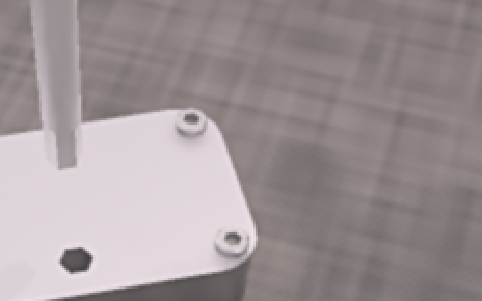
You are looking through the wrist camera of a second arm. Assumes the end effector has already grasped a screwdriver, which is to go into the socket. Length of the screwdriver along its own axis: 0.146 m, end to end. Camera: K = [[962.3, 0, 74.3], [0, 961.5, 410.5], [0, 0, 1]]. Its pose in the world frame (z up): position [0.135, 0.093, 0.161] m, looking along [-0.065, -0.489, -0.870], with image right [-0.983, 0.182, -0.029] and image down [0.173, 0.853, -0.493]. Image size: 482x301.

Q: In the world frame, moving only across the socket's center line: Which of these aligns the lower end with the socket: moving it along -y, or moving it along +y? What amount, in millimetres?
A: +y, 3 mm
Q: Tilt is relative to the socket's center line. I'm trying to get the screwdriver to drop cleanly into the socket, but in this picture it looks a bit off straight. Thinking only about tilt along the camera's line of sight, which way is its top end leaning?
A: Toward the camera
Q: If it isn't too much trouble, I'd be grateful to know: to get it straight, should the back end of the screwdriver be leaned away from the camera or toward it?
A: Away
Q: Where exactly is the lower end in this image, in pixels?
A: (64, 157)
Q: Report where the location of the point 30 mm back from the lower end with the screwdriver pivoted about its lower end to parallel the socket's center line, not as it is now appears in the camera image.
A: (56, 5)
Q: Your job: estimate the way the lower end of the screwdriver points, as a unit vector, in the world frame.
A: [-0.02, -0.11, -0.99]
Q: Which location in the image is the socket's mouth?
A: (76, 260)
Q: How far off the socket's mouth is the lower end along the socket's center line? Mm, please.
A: 24 mm
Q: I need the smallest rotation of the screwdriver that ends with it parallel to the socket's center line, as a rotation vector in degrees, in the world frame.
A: [6, -1, 0]
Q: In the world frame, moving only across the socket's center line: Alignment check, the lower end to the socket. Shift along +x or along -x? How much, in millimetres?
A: -x, 1 mm
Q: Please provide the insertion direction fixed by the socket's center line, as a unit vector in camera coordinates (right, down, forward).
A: [0.03, 0.49, 0.87]
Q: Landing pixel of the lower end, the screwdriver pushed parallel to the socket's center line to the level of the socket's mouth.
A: (69, 247)
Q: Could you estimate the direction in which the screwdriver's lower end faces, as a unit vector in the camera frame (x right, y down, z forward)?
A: [0.03, 0.40, 0.92]
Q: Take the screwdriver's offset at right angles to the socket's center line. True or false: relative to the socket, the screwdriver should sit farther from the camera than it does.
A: False
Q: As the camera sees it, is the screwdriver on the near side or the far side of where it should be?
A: the far side
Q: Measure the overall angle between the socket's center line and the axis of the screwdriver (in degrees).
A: 6.2°
